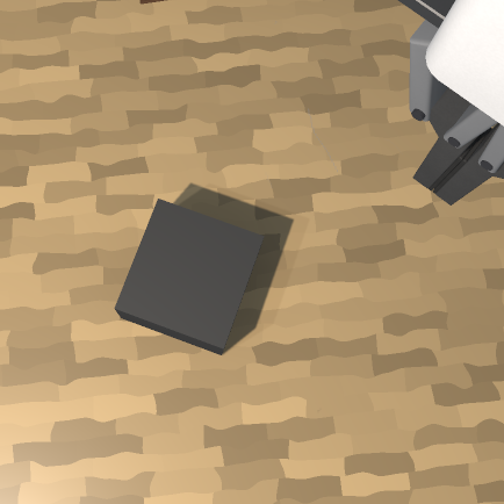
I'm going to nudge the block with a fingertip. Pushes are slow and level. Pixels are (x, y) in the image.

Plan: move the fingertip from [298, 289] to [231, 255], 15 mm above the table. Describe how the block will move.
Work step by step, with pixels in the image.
In the image, it goes mostly left.
The center of mass is at [190, 278].
The push's line passes above the center of mass.
Pushing left, above the center of mass, turns it counterclockwise.
Answer: It slides, and turns counterclockwise by about 25° (seen from above).
